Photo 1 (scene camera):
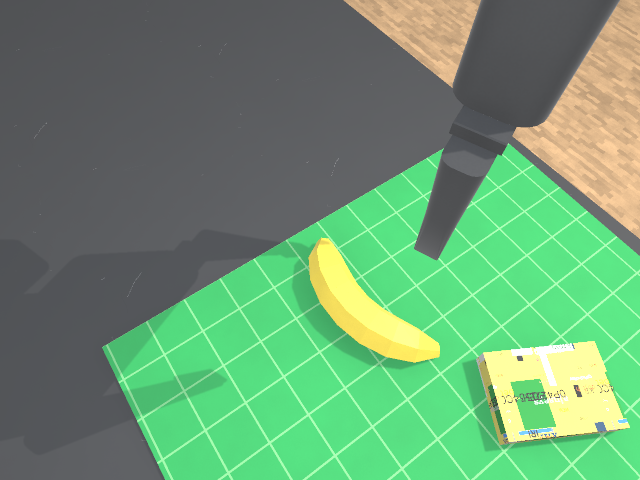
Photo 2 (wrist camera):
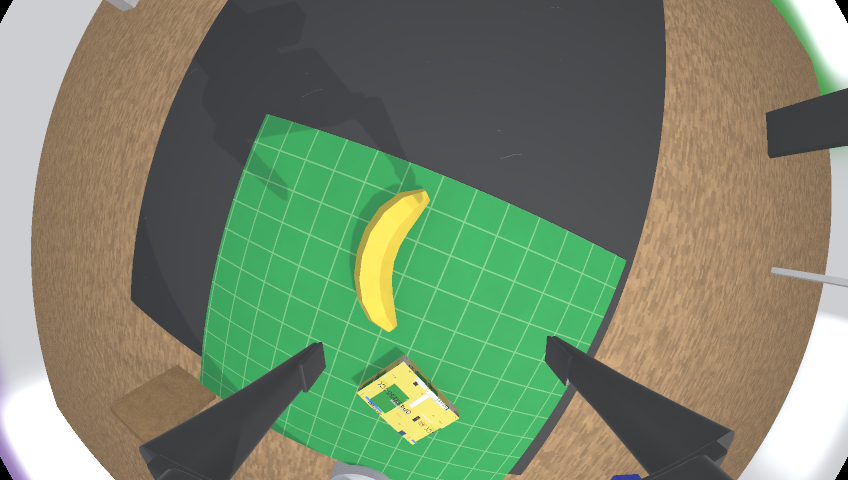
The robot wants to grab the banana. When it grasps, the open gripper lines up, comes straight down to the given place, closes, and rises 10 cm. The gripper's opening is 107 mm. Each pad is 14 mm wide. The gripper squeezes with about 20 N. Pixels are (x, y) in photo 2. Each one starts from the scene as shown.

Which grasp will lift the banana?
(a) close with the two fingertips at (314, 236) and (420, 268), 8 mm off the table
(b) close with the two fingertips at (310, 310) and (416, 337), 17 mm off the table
(a)
